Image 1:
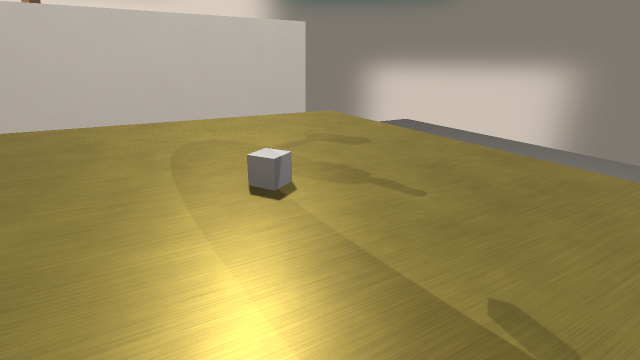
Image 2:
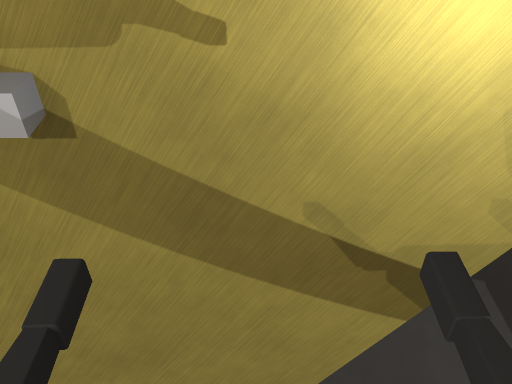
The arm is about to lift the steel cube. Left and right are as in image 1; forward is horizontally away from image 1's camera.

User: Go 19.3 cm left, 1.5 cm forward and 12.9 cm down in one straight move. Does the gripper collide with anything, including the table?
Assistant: No.
